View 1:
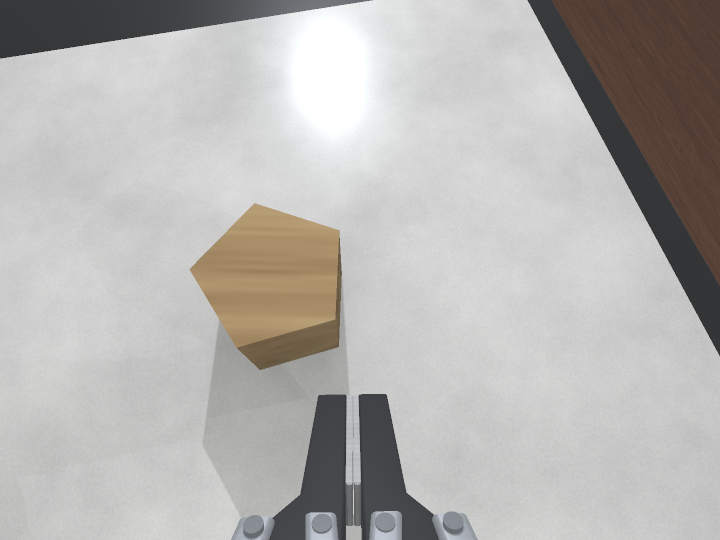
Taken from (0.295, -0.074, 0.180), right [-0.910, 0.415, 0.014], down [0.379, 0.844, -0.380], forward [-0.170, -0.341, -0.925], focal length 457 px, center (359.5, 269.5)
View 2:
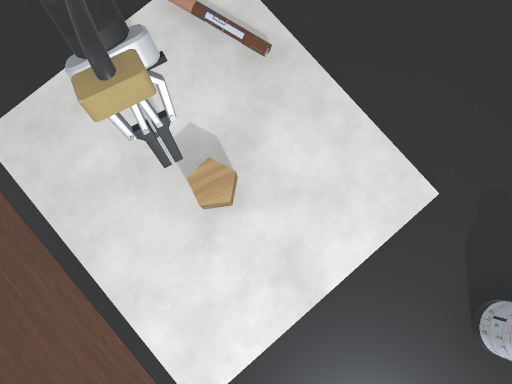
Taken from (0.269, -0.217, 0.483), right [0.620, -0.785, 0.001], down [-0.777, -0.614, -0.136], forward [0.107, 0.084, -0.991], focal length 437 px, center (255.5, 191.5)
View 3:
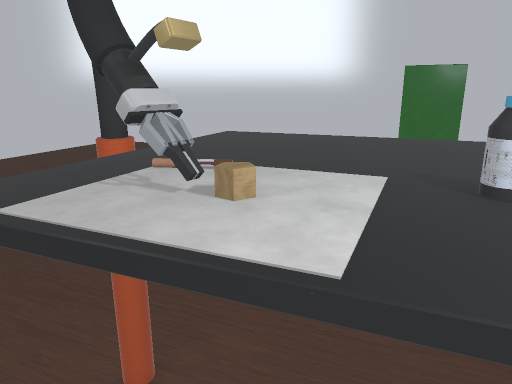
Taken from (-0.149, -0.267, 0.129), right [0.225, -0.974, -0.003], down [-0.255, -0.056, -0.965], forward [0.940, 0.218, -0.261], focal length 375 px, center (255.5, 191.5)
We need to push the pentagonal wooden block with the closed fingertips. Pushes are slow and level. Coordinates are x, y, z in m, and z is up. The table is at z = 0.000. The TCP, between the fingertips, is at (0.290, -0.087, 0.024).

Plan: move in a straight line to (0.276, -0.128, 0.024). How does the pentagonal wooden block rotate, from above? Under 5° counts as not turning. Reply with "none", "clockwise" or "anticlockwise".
anticlockwise

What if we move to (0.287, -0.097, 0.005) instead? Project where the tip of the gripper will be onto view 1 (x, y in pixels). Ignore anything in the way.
(348, 388)

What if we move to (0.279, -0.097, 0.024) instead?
(370, 371)

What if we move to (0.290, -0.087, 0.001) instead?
(352, 419)
